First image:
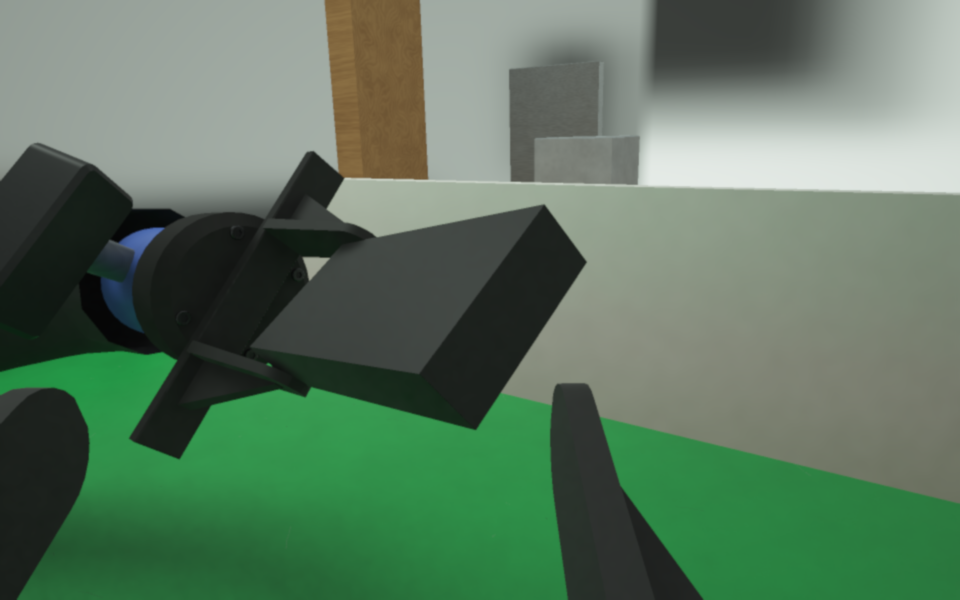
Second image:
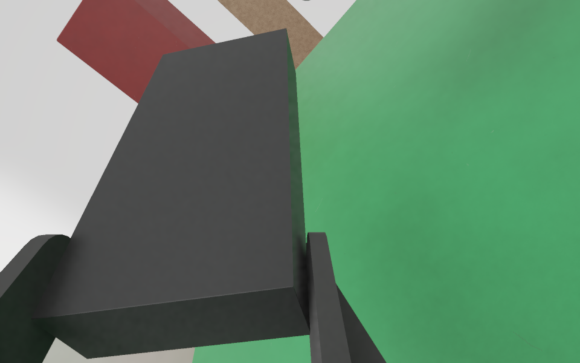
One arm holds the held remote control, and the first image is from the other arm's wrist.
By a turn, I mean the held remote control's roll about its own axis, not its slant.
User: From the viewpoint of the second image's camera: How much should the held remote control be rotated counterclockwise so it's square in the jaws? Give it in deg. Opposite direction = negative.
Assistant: -12
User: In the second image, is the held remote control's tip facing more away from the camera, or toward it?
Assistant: away
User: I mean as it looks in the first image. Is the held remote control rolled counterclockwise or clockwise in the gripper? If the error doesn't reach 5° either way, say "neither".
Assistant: clockwise
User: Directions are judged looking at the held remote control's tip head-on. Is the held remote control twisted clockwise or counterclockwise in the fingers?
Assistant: clockwise
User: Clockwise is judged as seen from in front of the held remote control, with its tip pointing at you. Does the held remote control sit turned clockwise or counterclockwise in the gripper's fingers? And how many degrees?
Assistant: clockwise, 12°
